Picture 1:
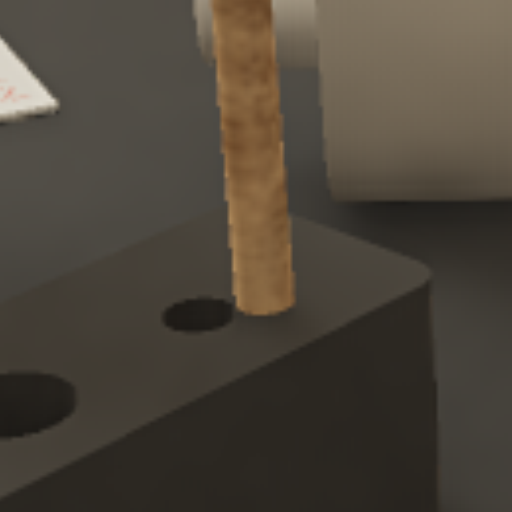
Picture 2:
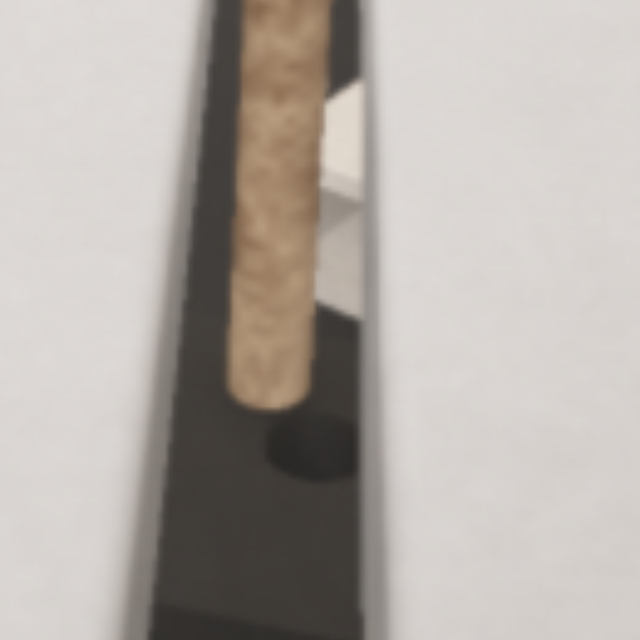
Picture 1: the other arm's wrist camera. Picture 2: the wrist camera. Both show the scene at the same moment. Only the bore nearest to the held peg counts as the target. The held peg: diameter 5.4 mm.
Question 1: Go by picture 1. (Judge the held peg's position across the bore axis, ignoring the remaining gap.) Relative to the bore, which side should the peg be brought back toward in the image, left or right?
Left
